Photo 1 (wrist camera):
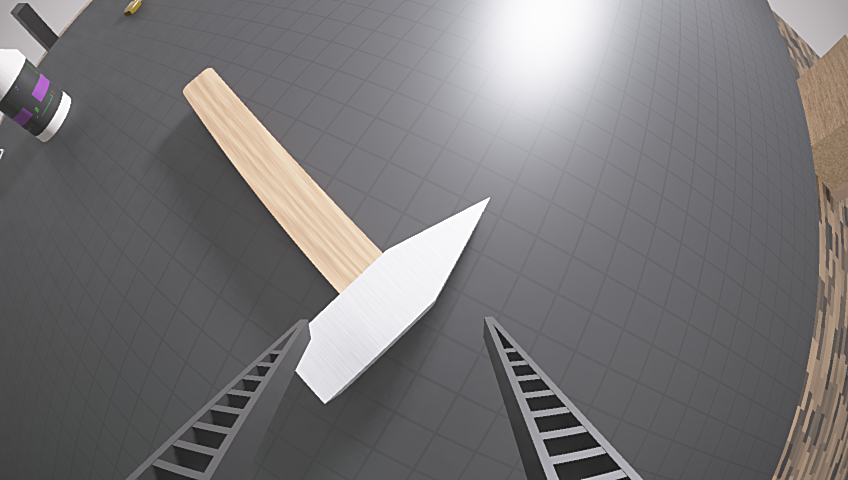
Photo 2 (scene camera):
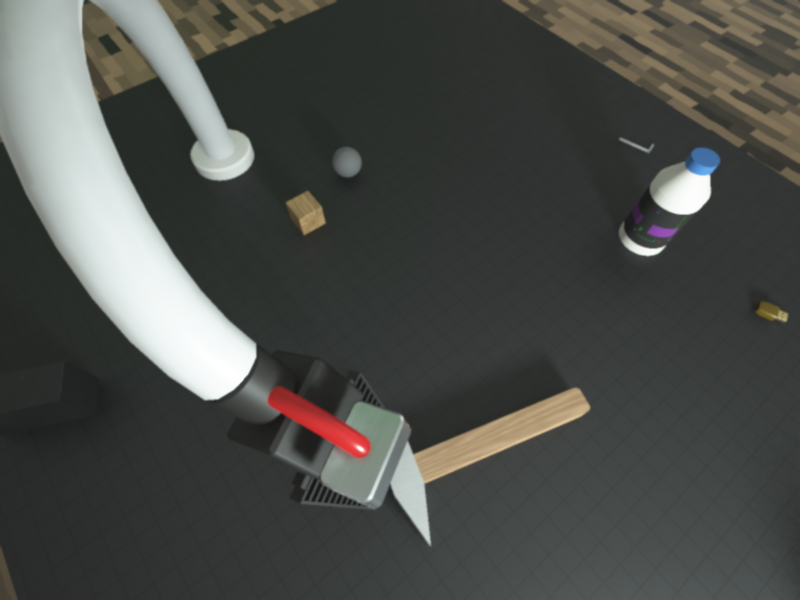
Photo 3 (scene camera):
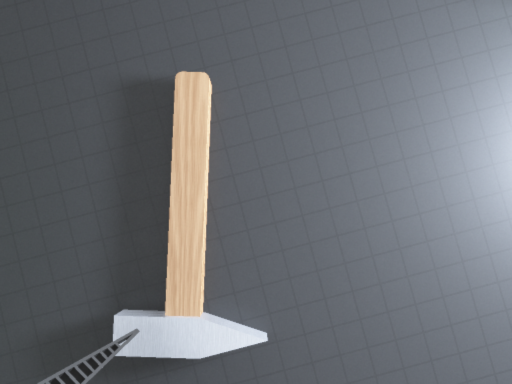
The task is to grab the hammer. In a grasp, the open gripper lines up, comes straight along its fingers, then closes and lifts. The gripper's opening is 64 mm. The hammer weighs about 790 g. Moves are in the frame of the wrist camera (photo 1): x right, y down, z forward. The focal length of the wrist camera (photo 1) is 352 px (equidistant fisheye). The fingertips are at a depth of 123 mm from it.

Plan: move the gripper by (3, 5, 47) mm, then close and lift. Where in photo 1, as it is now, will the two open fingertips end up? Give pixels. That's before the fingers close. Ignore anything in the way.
(344, 317) and (473, 314)

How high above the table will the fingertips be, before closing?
11 mm

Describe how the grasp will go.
A finger hits the hammer on the way in.

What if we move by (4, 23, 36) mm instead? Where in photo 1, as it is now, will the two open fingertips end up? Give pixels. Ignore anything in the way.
(344, 356) and (478, 354)

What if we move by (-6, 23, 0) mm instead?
(299, 385) and (465, 386)

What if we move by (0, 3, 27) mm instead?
(328, 321) and (472, 319)

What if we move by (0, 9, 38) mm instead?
(335, 328) and (469, 325)

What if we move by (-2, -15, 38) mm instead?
(329, 277) and (466, 274)
